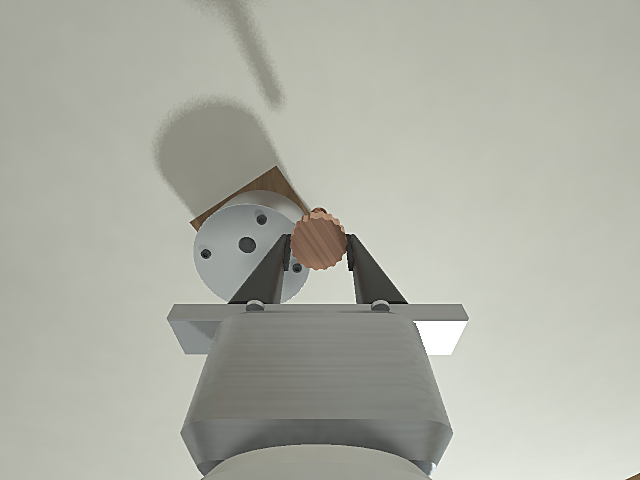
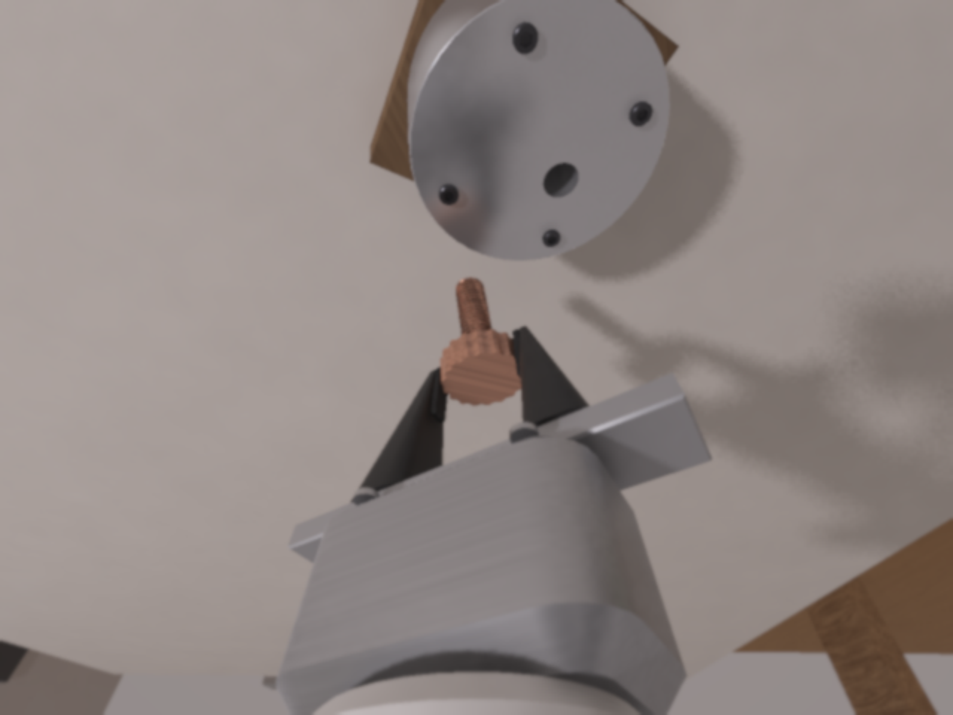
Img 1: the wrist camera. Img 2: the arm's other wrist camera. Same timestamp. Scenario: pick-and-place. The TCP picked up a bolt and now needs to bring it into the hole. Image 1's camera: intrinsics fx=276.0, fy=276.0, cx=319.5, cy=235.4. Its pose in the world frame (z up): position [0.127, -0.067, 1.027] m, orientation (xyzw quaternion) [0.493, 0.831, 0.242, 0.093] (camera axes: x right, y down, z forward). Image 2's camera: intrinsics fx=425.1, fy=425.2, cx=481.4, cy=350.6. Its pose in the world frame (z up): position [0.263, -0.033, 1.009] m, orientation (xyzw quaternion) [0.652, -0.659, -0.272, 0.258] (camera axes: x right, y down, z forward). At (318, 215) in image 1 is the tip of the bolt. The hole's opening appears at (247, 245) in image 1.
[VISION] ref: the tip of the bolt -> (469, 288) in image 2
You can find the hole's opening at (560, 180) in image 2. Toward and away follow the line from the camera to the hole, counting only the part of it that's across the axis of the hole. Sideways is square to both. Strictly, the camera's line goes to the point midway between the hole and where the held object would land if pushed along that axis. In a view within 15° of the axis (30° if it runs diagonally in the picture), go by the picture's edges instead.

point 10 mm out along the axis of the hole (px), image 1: (242, 252)
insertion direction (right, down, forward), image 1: [0.00, -0.37, 0.93]
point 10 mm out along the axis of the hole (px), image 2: (570, 198)
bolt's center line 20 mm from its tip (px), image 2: (476, 330)
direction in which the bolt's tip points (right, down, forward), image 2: [-0.13, -0.74, 0.66]
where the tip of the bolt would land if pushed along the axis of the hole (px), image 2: (469, 287)
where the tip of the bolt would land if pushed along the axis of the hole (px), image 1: (318, 215)
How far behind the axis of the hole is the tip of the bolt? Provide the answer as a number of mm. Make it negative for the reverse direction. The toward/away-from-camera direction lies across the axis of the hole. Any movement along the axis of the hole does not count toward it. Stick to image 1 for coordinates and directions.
-31.3
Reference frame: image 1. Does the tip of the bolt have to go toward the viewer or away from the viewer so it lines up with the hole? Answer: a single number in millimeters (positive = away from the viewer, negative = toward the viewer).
+31.3
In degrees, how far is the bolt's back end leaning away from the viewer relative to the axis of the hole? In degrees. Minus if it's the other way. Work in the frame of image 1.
0
